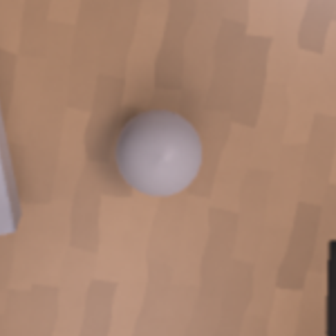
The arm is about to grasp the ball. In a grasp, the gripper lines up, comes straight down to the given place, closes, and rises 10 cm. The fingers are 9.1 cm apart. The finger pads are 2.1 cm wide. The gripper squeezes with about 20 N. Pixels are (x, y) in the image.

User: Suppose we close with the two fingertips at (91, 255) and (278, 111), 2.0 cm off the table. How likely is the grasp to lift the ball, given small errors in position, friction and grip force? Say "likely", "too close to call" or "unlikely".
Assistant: too close to call
